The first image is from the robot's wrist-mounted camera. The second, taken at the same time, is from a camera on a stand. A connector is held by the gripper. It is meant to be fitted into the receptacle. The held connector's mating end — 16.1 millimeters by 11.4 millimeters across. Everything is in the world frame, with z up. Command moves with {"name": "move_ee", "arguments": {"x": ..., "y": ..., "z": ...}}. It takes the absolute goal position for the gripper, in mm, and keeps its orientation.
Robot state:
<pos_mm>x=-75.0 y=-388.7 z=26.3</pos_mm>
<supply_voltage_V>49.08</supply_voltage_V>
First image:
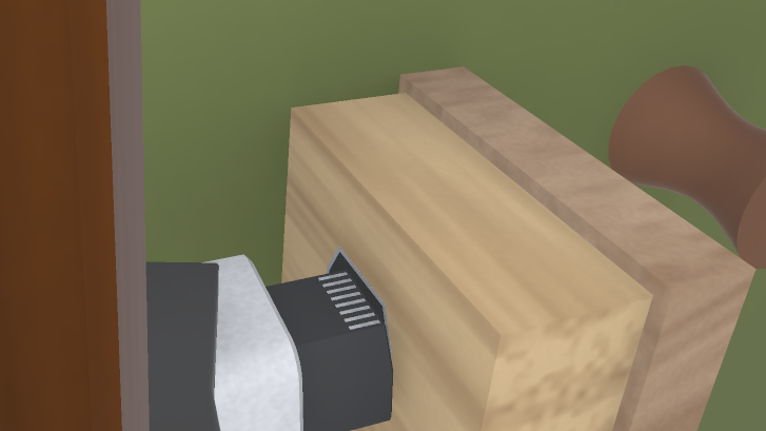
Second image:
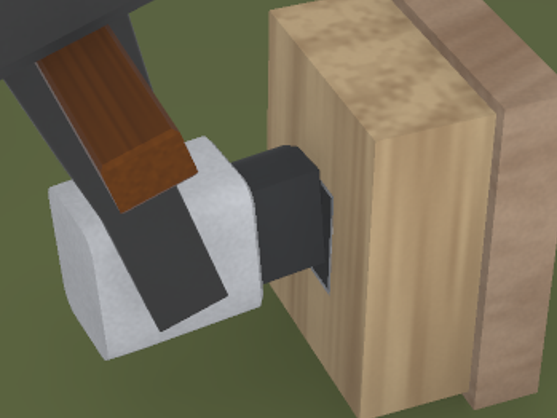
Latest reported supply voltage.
49.08 V
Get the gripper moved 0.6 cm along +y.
{"name": "move_ee", "arguments": {"x": -75.0, "y": -382.7, "z": 26.3}}
